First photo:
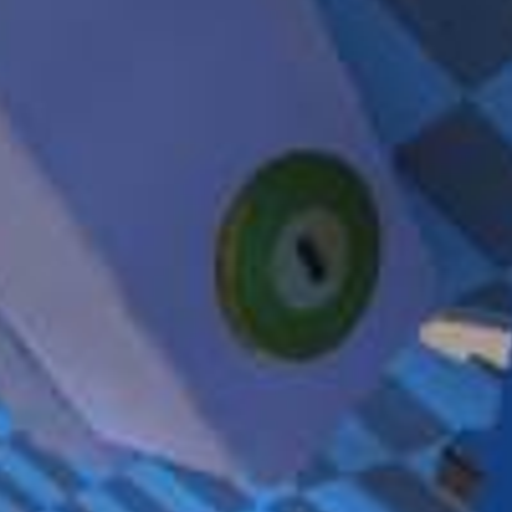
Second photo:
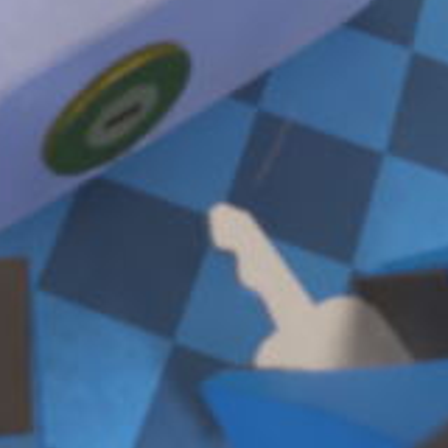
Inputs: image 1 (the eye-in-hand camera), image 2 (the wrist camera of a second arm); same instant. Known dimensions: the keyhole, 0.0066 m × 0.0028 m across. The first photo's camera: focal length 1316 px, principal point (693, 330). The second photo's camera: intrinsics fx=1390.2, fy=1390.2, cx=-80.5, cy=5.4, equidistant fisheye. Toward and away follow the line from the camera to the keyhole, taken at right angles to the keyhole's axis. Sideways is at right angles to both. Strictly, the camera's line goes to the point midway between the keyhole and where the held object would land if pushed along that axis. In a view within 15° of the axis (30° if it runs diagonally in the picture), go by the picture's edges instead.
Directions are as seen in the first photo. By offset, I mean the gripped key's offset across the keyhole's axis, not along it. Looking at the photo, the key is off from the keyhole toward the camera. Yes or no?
Yes
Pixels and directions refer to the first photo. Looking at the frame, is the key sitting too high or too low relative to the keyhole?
Too low
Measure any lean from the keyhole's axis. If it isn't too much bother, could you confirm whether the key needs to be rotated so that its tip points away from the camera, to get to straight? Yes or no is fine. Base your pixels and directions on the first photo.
Yes
